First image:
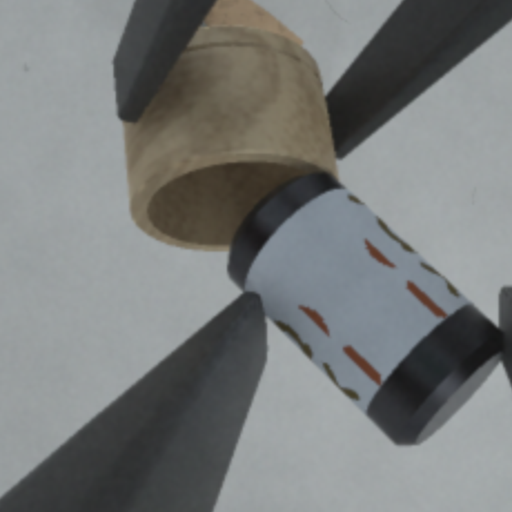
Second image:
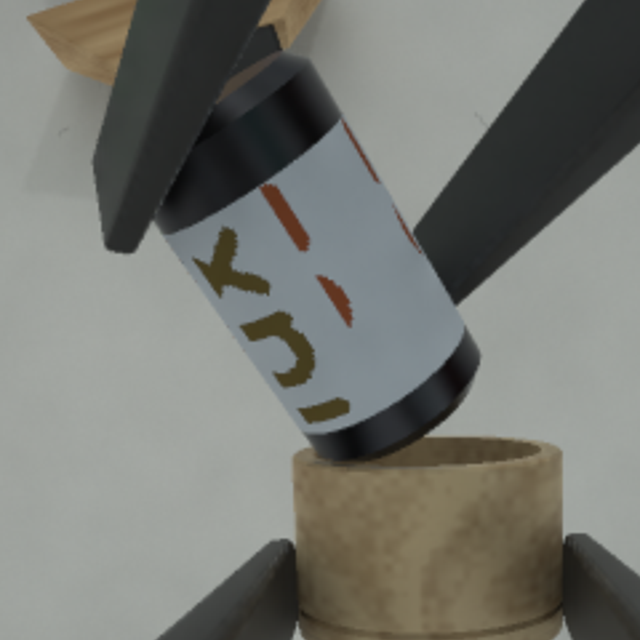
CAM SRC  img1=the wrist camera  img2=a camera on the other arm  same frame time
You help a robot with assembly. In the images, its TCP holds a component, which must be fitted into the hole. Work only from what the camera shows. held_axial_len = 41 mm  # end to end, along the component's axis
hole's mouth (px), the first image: (238, 207)
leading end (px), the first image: (275, 221)
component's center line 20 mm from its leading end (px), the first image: (362, 304)
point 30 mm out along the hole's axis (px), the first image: (260, 379)
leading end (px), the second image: (404, 411)
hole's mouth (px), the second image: (427, 450)
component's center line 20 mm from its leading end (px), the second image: (314, 272)
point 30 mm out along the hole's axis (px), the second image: (422, 207)
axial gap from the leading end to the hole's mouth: 6 mm
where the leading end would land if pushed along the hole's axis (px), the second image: (405, 457)
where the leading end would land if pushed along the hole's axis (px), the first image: (270, 190)

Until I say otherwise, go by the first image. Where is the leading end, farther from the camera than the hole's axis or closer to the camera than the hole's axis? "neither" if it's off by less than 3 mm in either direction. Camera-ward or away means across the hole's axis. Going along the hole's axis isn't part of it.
closer

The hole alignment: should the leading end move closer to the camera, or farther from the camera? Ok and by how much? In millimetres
5 mm farther

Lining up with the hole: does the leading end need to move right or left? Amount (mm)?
6 mm left

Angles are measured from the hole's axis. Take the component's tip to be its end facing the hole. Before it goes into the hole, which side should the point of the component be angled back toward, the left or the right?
It should be angled back toward the right.

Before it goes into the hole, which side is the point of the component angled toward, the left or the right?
It's angled toward the left.
